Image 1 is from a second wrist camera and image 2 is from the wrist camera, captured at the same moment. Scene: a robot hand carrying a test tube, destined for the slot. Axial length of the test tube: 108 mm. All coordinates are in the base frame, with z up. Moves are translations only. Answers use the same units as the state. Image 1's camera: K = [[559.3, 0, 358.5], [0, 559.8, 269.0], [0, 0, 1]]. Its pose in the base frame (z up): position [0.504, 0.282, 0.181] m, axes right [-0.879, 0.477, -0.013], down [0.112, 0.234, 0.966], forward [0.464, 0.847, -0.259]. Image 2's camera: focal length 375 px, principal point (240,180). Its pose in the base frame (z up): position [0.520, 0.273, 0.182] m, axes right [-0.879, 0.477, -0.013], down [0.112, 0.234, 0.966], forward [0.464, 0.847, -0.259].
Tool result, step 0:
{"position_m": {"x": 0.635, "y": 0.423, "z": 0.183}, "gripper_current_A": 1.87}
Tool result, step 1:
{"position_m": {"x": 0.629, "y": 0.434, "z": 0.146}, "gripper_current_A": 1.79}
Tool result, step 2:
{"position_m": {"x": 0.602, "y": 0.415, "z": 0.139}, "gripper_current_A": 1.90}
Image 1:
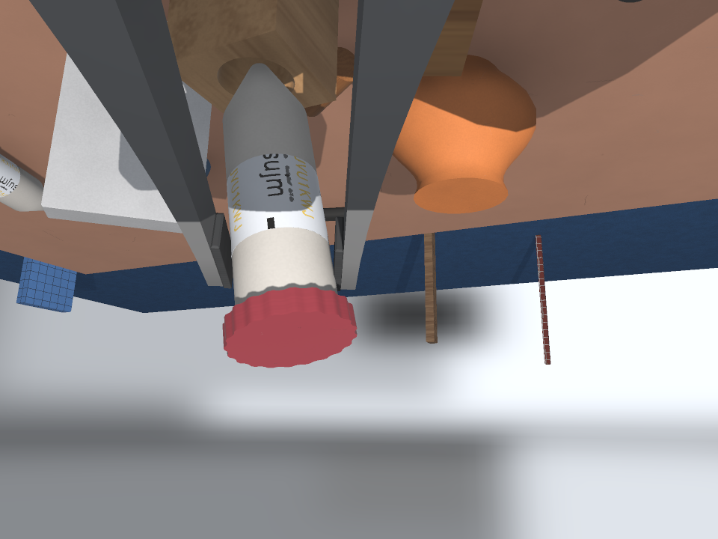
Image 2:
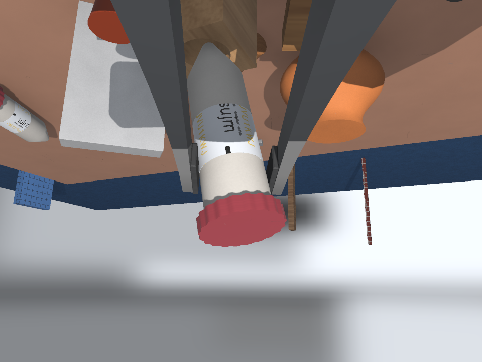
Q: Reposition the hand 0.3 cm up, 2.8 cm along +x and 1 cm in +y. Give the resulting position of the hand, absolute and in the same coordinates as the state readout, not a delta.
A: {"x": 0.630, "y": 0.425, "z": 0.142}
